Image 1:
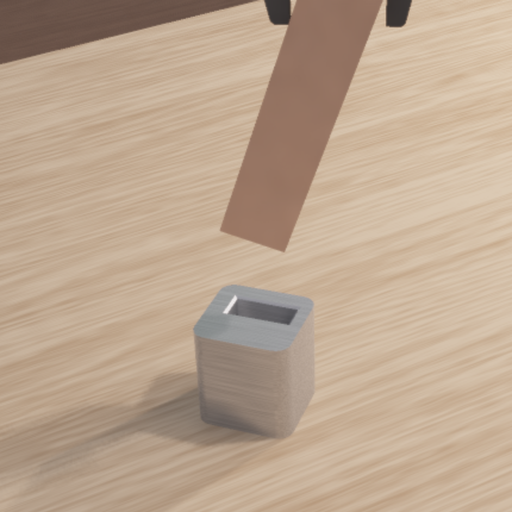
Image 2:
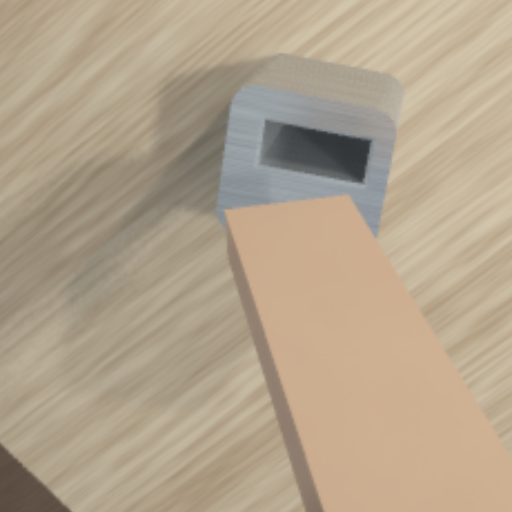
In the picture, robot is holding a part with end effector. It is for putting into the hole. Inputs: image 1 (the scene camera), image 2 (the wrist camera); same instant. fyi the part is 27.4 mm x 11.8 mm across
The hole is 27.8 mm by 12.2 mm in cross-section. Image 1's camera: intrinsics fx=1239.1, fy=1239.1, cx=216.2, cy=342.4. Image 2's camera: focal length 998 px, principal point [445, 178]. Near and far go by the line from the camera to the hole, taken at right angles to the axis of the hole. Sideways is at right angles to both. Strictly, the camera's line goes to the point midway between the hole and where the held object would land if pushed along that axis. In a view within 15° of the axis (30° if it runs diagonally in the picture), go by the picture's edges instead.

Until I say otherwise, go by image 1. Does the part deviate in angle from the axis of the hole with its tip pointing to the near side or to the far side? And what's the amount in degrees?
Far side, 10°
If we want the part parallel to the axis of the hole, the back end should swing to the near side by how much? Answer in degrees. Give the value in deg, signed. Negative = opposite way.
-10
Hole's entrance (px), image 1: [262, 309]
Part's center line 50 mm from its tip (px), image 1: [290, 134]
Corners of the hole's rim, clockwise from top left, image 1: [236, 296], [297, 307], [288, 323], [226, 312]
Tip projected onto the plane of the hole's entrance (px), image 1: [258, 316]
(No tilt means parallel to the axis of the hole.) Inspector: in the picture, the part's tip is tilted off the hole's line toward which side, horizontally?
Left
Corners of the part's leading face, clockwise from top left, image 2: [224, 209], [348, 194], [349, 241], [227, 258]
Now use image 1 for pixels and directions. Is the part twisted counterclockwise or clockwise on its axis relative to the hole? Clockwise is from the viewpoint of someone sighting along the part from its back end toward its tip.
Counterclockwise
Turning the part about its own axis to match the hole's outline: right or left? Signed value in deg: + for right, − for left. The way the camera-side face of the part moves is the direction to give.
-11
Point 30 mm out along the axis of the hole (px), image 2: [298, 188]
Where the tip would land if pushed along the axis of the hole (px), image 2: [312, 172]
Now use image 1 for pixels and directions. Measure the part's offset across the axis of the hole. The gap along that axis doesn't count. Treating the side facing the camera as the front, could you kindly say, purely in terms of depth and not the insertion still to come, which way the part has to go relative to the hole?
Toward the back
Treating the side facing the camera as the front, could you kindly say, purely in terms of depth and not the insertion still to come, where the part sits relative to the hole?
In front of it
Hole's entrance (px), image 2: [314, 153]
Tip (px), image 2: [288, 226]
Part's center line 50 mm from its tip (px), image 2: [341, 343]
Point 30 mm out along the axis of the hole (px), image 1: [259, 249]
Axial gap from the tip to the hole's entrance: 41 mm
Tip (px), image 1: [254, 232]
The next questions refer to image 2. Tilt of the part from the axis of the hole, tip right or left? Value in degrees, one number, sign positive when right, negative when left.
-20
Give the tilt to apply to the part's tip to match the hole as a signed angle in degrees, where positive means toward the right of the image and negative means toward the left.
+20°
